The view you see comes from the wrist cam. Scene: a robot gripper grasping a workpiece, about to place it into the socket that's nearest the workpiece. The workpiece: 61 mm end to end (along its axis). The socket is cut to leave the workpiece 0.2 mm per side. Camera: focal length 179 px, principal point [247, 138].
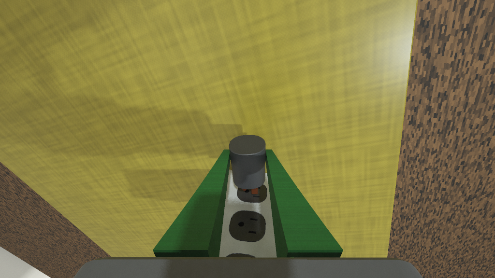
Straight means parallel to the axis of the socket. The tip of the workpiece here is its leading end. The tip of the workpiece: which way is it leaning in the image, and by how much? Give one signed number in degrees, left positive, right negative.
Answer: -3°

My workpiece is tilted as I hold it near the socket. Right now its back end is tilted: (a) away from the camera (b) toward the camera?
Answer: b

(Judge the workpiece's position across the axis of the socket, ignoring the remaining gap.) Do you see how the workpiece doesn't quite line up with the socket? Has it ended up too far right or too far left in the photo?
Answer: It's ended up too far left.
